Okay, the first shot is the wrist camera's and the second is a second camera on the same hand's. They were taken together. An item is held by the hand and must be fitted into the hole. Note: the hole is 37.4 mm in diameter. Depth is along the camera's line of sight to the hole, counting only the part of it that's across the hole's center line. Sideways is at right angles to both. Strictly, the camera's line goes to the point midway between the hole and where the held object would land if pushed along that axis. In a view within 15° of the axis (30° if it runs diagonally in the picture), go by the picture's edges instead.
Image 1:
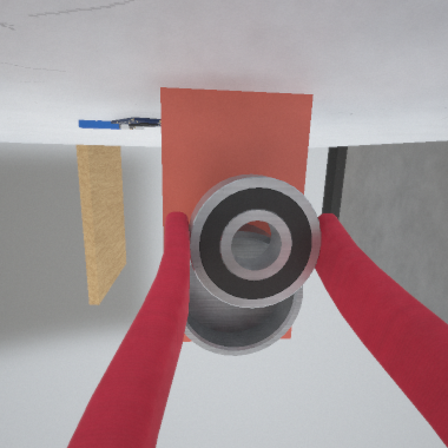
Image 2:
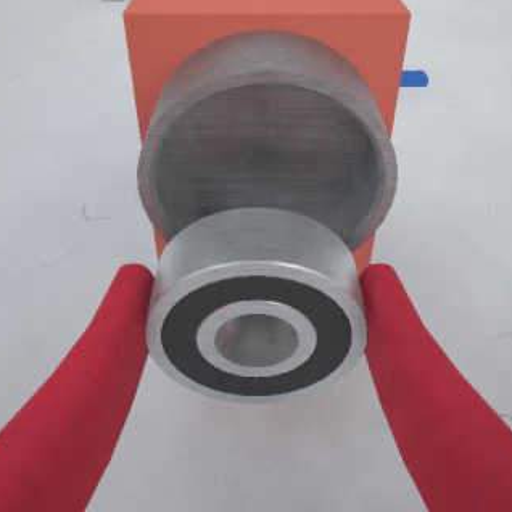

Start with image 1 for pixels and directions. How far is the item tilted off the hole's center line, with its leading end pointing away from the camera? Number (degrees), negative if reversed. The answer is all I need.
0

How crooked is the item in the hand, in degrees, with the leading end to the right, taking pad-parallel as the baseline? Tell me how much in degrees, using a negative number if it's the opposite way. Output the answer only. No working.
0

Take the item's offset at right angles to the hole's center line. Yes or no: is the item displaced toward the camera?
Yes

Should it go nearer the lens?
No
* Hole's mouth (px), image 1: (238, 296)
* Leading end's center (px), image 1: (248, 236)
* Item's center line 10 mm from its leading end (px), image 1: (255, 244)
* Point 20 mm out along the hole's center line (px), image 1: (250, 323)
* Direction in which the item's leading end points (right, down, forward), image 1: [-0.11, -0.30, 0.95]
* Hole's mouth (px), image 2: (267, 188)
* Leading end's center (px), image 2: (256, 284)
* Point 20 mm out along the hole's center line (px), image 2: (269, 283)
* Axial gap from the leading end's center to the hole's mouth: 2.4 mm
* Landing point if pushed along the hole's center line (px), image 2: (256, 273)
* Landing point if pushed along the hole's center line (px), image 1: (247, 235)
